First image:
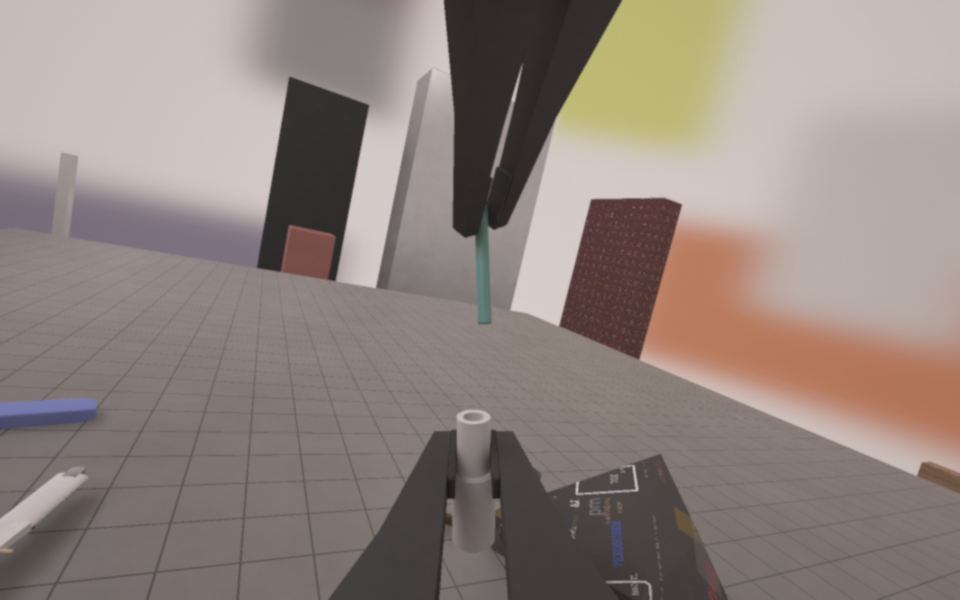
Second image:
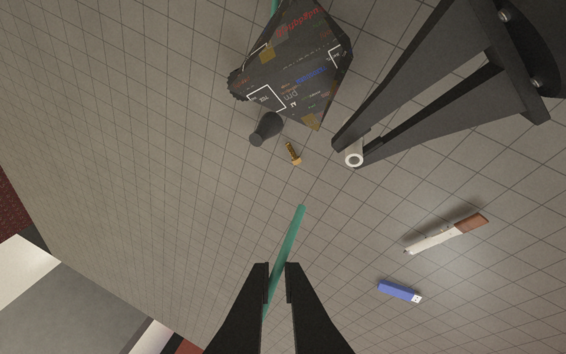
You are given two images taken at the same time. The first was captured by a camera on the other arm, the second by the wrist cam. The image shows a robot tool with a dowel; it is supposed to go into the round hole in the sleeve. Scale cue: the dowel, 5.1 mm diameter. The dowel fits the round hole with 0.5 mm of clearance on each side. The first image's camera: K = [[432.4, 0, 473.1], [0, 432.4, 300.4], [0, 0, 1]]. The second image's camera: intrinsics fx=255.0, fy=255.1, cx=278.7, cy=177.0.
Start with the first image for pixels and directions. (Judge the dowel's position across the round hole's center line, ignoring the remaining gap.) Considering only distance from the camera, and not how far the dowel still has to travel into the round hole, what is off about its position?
It is too far from the camera

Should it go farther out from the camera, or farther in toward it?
Farther in toward the camera, 33 mm.

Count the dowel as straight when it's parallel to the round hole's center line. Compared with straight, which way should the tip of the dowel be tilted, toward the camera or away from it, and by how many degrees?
Away from the camera, 20°

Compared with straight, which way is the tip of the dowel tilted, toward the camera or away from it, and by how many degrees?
Toward the camera, 20°

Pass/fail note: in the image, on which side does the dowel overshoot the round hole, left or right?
Right

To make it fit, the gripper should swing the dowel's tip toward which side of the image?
Left

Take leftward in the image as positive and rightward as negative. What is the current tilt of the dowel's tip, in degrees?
-2°

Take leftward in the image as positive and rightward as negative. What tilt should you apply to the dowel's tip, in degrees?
2°
